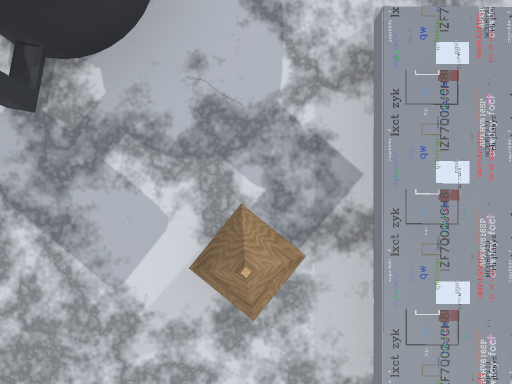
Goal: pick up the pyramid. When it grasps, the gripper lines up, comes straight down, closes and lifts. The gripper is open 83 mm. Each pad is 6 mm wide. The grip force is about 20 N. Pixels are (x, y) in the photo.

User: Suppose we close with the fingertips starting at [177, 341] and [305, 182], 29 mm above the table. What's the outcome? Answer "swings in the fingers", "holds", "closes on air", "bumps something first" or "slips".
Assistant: holds
